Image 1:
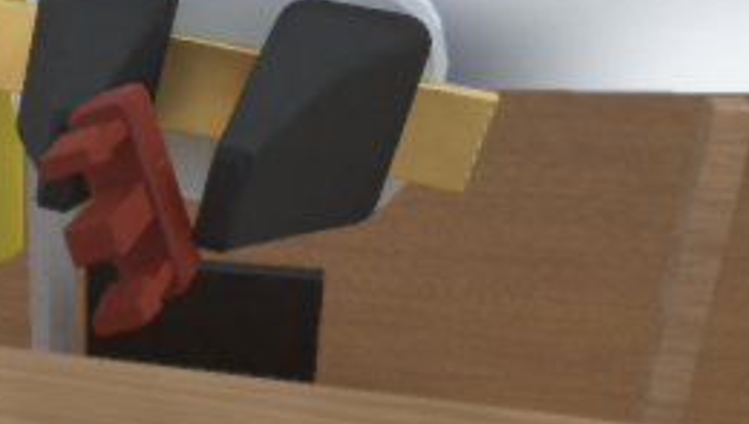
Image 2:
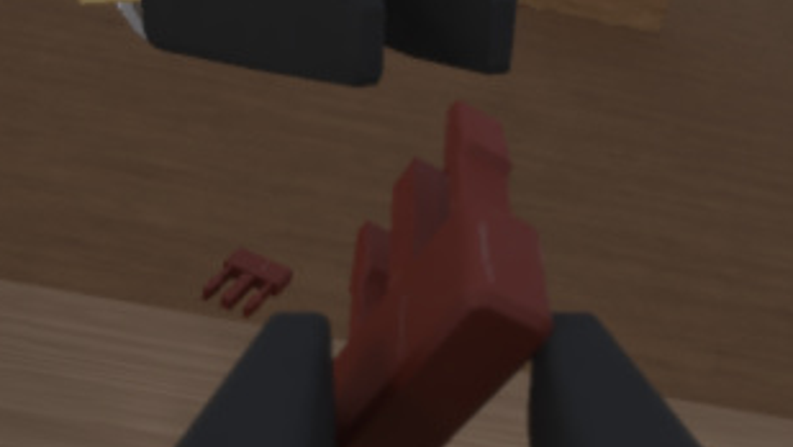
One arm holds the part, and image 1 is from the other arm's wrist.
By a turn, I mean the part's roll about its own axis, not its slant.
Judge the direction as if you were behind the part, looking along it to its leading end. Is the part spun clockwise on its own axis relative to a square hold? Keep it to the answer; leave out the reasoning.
Yes

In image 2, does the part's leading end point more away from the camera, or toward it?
Away

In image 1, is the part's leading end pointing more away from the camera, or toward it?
Toward

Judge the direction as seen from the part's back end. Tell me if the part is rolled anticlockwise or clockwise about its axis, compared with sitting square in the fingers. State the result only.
Clockwise

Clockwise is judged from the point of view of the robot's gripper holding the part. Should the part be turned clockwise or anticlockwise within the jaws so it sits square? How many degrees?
Anticlockwise, 31.5°

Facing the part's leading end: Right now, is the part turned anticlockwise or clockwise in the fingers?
Anticlockwise
